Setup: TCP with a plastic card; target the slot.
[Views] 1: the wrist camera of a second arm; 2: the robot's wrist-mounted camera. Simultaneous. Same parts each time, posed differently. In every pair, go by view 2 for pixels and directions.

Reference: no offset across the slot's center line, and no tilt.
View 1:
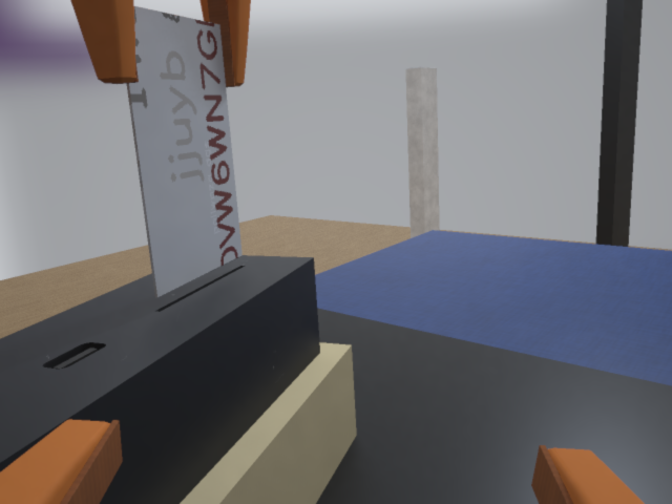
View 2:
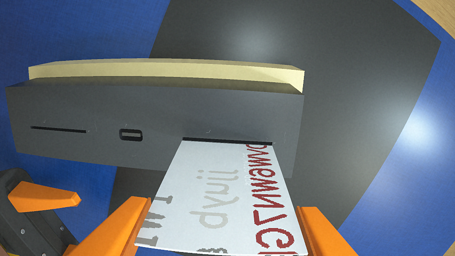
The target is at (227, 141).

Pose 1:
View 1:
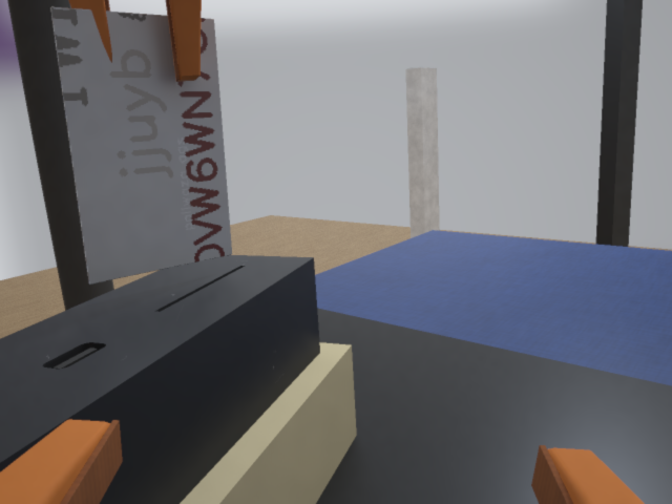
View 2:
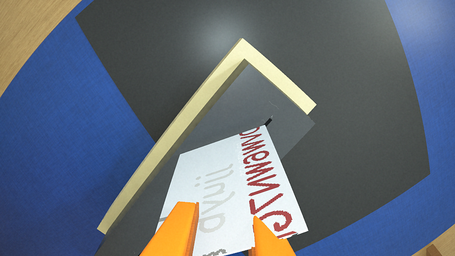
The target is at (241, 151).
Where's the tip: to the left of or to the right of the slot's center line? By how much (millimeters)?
12 mm left
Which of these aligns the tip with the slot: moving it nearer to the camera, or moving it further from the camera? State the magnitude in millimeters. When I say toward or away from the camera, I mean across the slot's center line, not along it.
10 mm further
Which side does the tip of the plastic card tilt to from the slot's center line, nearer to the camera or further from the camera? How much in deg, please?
1° nearer
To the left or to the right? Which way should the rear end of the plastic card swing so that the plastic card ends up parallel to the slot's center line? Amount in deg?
1° left
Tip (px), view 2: (221, 140)

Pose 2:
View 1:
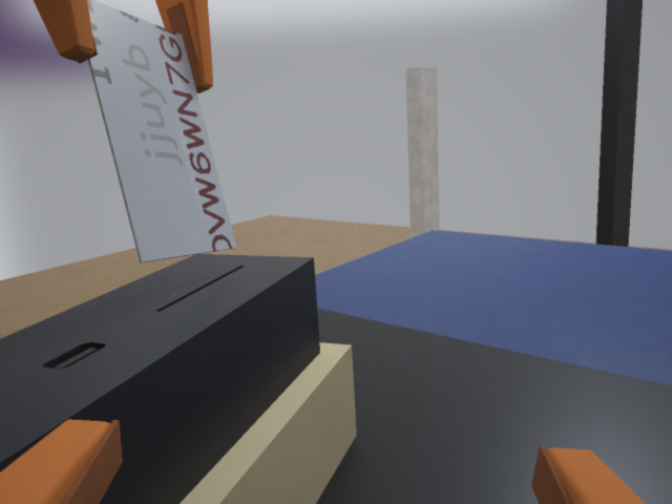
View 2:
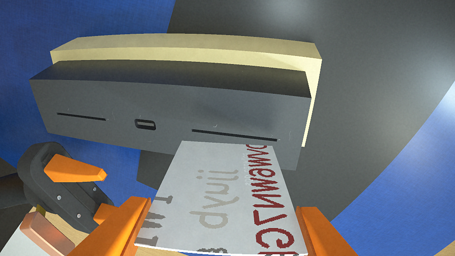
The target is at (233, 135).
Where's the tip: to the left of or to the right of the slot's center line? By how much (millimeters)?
2 mm left
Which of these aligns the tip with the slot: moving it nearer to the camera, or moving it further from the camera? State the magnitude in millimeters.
1 mm further
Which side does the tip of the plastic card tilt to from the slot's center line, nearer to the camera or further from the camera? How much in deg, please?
17° further
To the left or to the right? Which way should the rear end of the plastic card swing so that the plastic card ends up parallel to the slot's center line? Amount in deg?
5° left
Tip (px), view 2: (227, 144)

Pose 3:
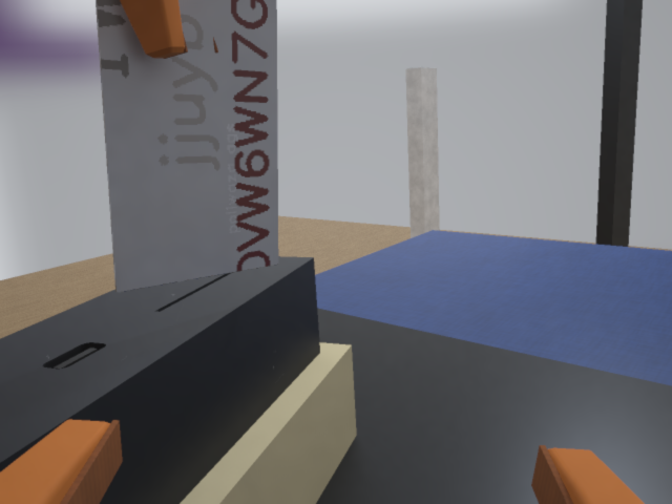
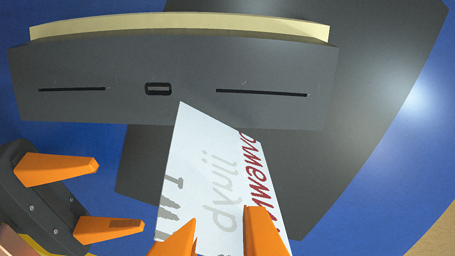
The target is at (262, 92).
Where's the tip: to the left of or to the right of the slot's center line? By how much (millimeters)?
27 mm left
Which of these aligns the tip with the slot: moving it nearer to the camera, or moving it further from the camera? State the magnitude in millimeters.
9 mm nearer
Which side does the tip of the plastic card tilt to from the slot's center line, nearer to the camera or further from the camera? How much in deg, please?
4° nearer
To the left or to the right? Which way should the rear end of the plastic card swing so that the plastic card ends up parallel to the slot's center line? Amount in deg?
1° left
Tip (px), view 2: (222, 123)

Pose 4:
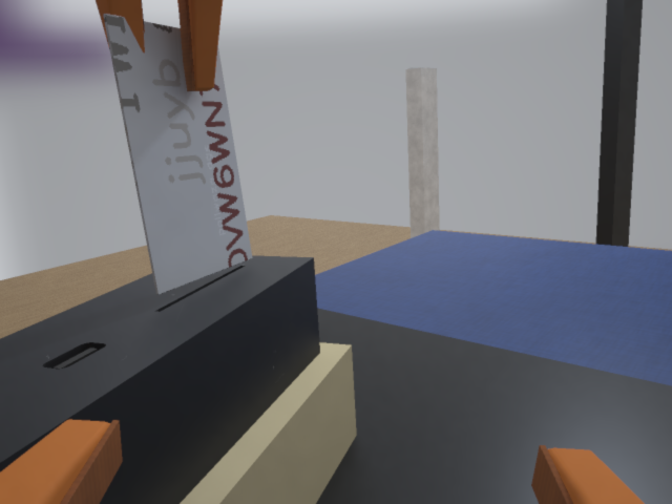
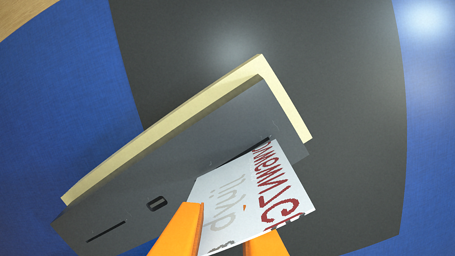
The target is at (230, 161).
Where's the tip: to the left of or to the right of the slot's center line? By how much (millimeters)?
3 mm right
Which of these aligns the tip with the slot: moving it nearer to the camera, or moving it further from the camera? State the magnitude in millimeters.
2 mm further
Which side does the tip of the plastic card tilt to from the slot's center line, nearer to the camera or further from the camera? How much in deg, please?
6° further
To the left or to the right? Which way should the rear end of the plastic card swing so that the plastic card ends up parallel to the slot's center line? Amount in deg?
1° right
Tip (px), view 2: (235, 159)
